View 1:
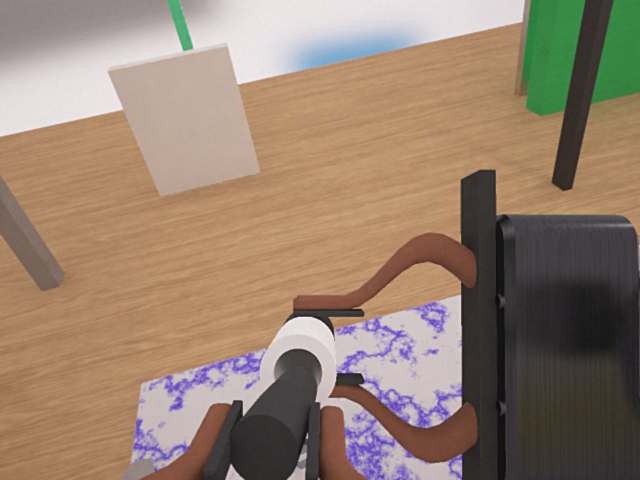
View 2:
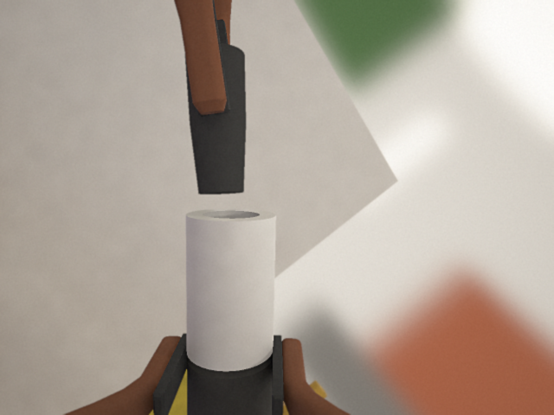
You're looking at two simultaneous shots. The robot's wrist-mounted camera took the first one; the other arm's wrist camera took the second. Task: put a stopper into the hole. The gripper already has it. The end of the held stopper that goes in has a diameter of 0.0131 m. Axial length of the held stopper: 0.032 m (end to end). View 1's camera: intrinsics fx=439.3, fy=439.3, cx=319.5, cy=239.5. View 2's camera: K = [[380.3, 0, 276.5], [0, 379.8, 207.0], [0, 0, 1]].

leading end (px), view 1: [297, 387]
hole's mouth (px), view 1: [297, 372]
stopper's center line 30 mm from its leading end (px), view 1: [265, 445]
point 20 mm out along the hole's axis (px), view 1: [291, 397]
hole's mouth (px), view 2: [231, 214]
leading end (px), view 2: [221, 193]
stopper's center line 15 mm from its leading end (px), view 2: [218, 128]
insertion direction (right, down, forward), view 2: [-0.02, 0.99, 0.12]
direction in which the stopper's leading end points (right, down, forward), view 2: [0.05, 1.00, -0.01]
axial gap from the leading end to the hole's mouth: 5.0 mm
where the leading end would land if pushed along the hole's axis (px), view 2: [221, 214]
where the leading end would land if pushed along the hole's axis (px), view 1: [299, 381]
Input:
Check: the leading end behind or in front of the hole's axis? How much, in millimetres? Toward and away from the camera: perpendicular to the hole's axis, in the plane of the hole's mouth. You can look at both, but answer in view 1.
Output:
behind, 2.2 mm
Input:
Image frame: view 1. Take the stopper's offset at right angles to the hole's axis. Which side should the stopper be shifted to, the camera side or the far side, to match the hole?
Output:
The camera side, 2.2 mm.
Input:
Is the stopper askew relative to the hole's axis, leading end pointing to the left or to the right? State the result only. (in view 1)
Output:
right
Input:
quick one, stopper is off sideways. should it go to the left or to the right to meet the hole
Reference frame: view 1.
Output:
to the left
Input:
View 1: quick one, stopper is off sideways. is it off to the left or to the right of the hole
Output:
to the right
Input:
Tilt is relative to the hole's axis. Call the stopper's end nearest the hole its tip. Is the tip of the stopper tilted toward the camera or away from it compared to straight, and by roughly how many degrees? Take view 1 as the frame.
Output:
Toward the camera, 6°
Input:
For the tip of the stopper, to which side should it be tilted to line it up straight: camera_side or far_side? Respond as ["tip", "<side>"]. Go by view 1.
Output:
["tip", "far_side"]
